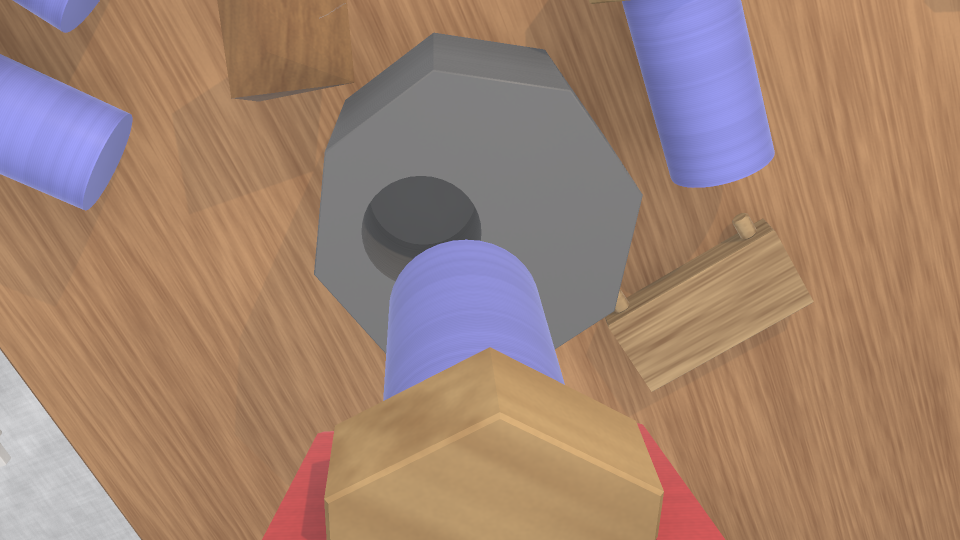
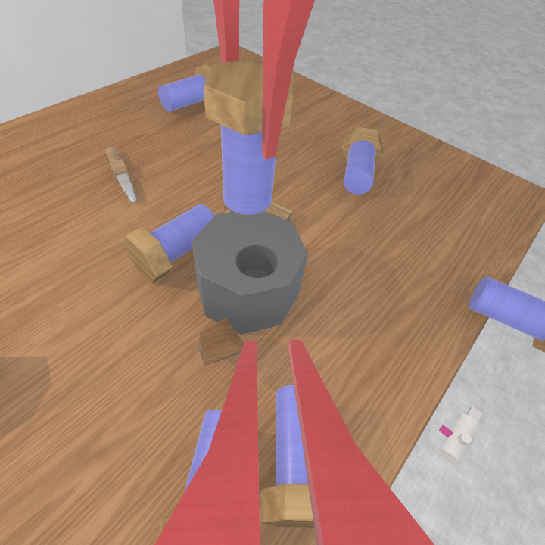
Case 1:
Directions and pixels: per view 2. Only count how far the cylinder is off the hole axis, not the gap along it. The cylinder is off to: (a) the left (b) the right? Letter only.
a

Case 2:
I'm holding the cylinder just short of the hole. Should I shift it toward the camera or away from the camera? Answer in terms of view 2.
I should shift it toward the camera.

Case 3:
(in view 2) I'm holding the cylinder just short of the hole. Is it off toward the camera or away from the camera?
It's off away from the camera.

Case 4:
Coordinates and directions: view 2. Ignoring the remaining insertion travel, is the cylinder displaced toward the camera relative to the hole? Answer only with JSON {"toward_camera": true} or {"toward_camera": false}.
{"toward_camera": false}
